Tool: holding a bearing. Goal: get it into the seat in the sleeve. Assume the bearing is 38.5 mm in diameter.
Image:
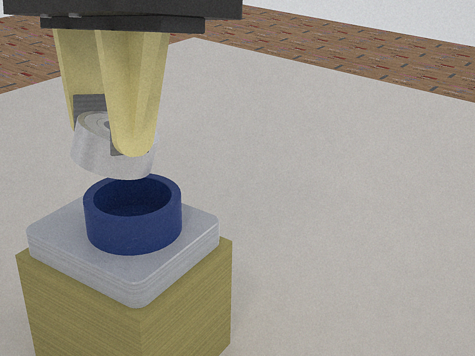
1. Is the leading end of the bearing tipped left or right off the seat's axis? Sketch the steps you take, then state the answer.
Leading end at (111, 160)
10 mm back along its center line: (115, 141)
If it were straight, that would be at (109, 141)
The difference has a component of 6.5 px right
At about 2.18 px/mm, that's 6.5 / 2.18 = 3.0 mm
Its rear end leans asin(3.0 / 10) = 17° that way, so its leading end points left
Answer: Left

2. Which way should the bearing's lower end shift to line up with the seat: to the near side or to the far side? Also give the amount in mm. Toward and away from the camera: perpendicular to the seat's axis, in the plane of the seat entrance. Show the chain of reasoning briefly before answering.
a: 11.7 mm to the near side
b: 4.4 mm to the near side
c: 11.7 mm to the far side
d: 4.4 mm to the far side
Leading end at (111, 160), seat at (132, 195)
Gap along the axis ≈ 22.6 mm
Pushed straight in, it lands at (115, 201)
Its miss has a component of 4.4 px to the near side
Scale that way ≈ 1.01 px/mm
Offset = 4.4 / 1.01 = 4.4 mm
Answer: d

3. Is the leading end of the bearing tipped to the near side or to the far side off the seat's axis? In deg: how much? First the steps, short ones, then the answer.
Leading end at (111, 160)
10 mm back along its center line: (115, 141)
If it were straight, that would be at (109, 141)
The difference has a component of 0.3 px to the far side
At about 0.89 px/mm, that's 0.3 / 0.89 = 0.3 mm
Its rear end leans asin(0.3 / 10) = 2° that way, so its leading end points to the near side
Answer: Near side, 2°

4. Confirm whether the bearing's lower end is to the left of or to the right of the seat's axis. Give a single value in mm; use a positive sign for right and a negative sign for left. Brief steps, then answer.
Leading end at (111, 160), seat at (132, 195)
Gap along the axis ≈ 22.6 mm
Pushed straight in, it lands at (115, 201)
Its miss has a component of 17.9 px left
Scale that way ≈ 2.04 px/mm
Offset = 17.9 / 2.04 = 8.8 mm
Answer: -8.8
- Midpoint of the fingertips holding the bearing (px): (110, 146)
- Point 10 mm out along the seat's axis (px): (131, 178)
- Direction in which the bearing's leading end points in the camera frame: [-0.30, 0.88, 0.37]
